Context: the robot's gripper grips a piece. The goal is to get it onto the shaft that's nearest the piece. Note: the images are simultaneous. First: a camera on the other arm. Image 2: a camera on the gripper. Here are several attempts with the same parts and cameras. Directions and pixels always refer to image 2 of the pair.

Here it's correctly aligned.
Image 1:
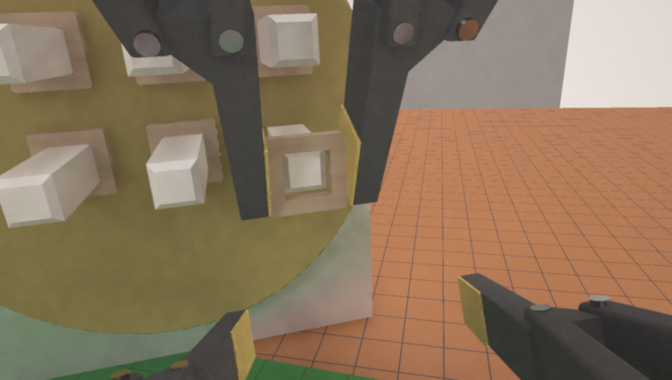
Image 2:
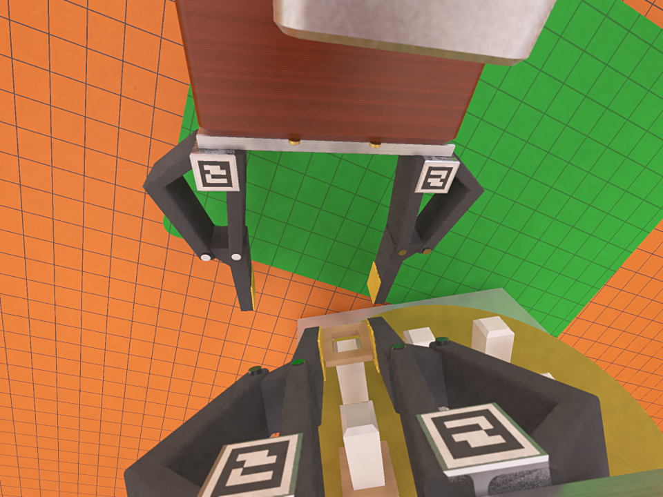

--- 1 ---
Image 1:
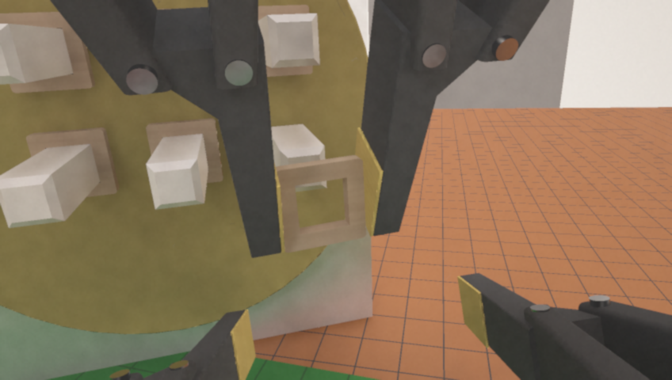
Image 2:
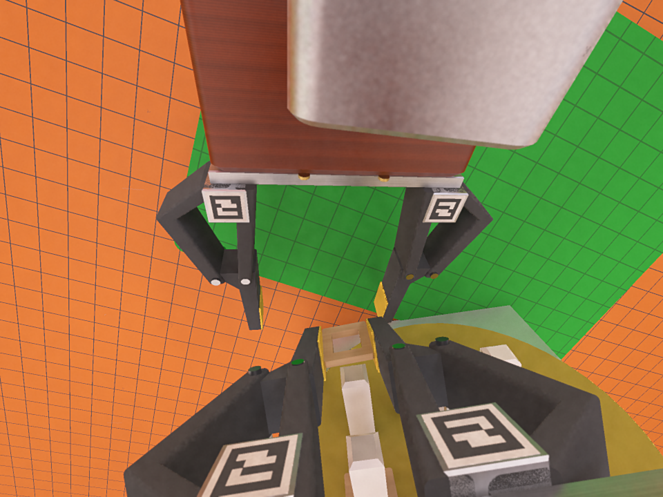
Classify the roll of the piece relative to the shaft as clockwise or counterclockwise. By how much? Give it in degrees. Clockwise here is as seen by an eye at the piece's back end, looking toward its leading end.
Counterclockwise, 1.4°
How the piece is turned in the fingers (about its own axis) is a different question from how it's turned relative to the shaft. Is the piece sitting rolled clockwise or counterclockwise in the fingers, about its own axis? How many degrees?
0.0°
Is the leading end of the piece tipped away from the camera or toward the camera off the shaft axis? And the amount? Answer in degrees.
Toward, 0.7°

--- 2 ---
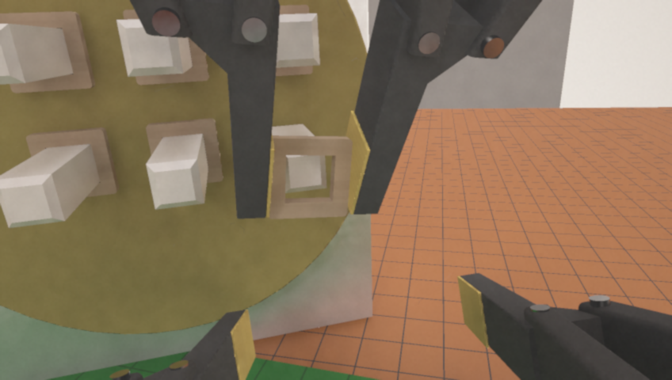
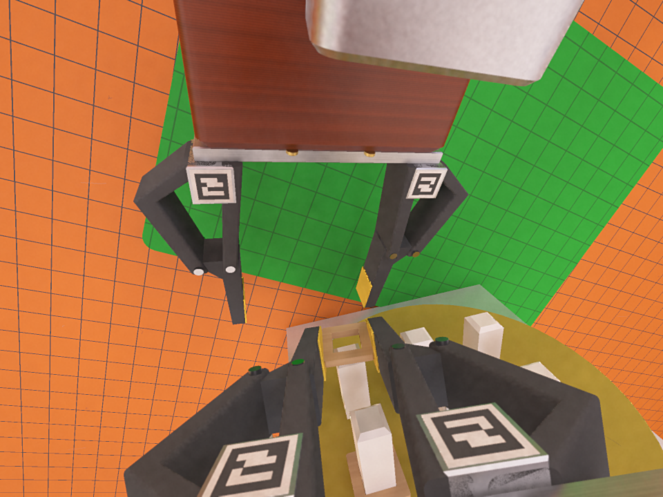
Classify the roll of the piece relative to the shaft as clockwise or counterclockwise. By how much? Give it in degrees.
Clockwise, 6.3°
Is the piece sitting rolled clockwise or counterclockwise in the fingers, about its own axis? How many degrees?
0.0°
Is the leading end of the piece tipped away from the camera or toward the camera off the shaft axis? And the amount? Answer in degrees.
0.0°

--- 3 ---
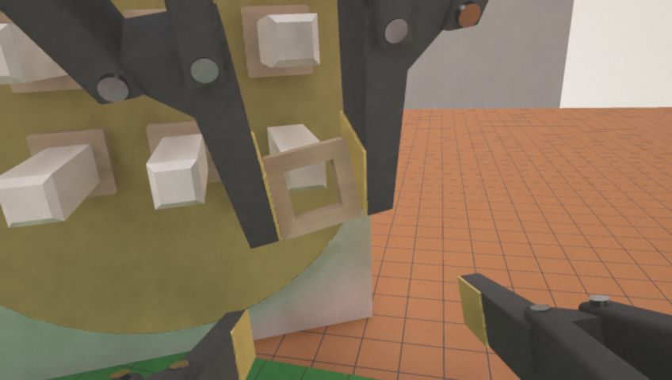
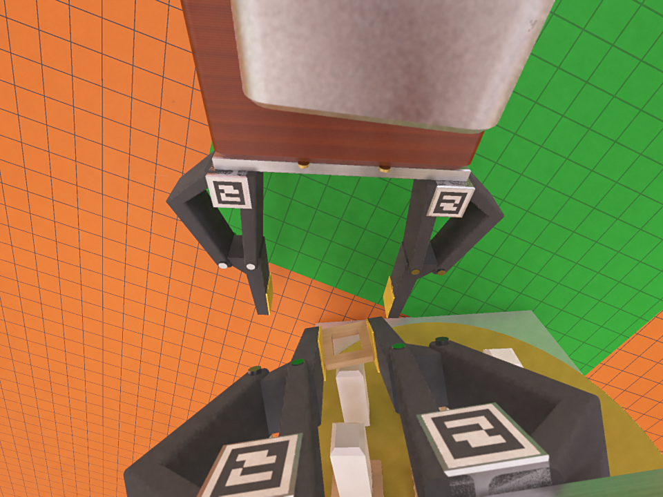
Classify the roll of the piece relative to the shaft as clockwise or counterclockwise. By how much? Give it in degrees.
Counterclockwise, 8.2°
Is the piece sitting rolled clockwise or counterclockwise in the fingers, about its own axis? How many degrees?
Counterclockwise, 0.1°
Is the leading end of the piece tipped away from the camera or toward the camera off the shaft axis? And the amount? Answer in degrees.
Away, 3.7°

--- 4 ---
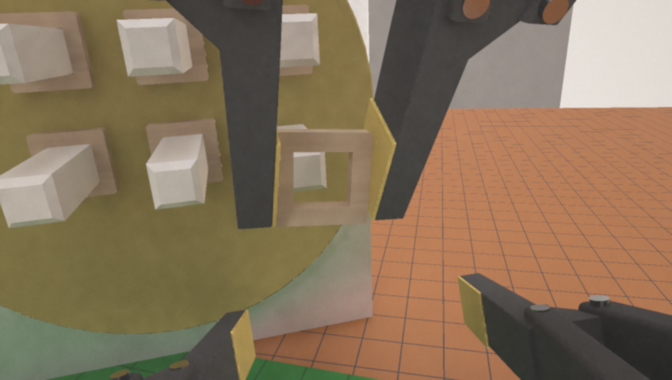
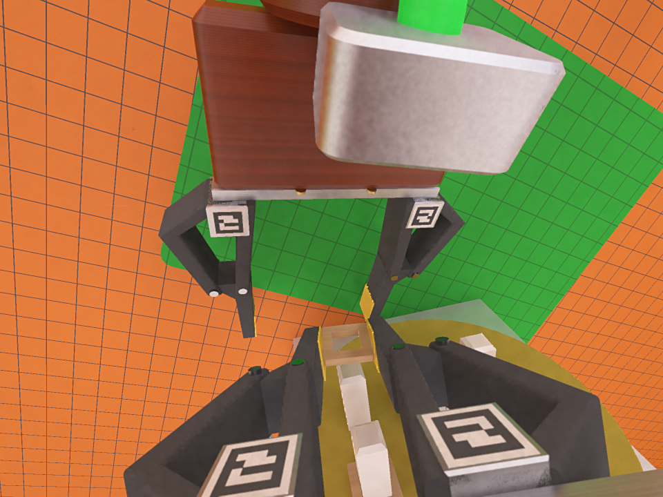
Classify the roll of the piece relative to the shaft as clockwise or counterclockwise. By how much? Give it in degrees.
Clockwise, 4.8°
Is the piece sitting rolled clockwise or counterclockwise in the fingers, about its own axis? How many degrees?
0.0°
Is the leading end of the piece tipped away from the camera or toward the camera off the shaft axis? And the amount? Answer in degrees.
Toward, 0.6°

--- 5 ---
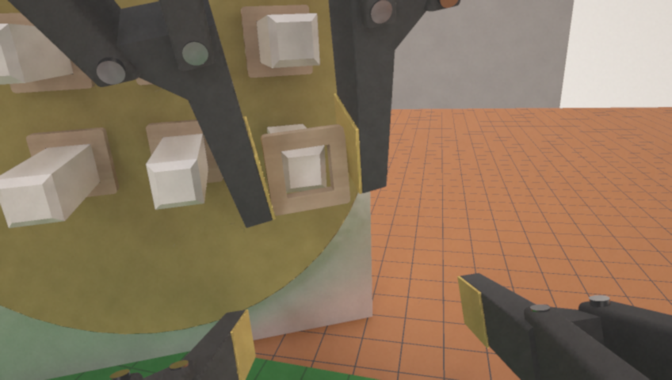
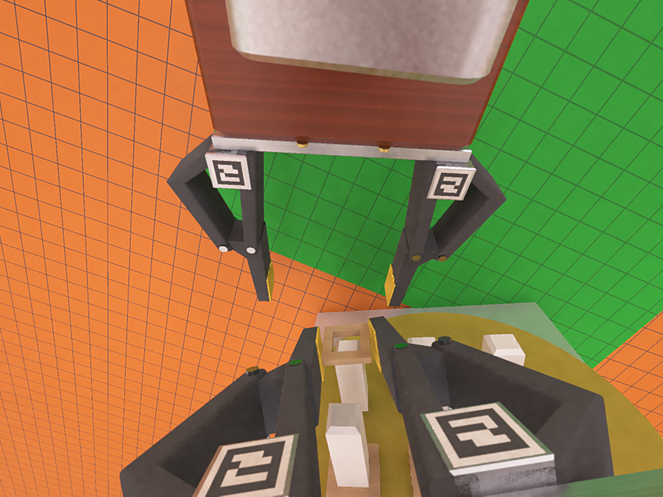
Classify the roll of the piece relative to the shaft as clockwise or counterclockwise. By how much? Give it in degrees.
Counterclockwise, 2.5°
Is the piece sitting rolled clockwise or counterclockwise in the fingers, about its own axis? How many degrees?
Clockwise, 7.0°
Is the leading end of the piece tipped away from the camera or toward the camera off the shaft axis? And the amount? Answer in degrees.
Away, 0.6°
